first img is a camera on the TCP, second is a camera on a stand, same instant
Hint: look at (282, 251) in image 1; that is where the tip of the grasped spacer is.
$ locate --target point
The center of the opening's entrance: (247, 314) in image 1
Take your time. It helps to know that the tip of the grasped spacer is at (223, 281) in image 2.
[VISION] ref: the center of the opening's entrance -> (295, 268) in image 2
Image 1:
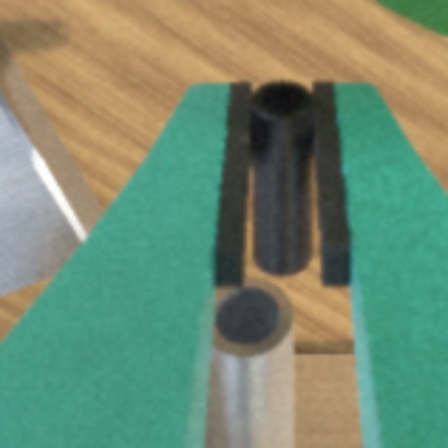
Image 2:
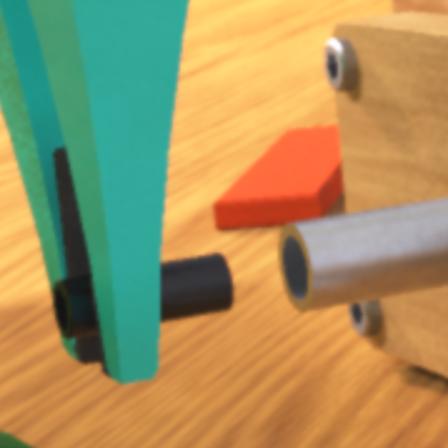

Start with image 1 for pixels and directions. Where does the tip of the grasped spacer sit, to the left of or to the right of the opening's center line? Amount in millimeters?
3.7 mm right
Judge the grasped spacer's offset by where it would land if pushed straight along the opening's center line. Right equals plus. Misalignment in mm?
3.7 mm
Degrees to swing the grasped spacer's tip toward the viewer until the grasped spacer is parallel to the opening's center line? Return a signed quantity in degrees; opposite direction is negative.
0
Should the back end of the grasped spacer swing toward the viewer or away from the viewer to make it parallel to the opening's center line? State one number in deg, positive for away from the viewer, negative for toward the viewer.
0
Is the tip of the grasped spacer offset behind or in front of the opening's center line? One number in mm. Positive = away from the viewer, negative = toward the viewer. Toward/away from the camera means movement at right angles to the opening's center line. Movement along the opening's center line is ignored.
0.7
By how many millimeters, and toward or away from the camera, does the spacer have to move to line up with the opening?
0.7 mm toward the camera.
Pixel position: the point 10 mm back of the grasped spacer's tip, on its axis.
(282, 166)
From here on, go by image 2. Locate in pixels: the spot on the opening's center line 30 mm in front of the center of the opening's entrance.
(20, 316)
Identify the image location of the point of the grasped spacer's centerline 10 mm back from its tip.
(133, 297)
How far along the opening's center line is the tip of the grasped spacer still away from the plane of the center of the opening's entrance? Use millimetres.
6.9 mm
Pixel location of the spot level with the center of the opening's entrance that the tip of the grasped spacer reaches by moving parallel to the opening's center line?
(283, 271)
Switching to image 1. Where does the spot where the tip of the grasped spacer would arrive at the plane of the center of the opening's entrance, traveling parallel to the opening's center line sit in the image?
(282, 307)
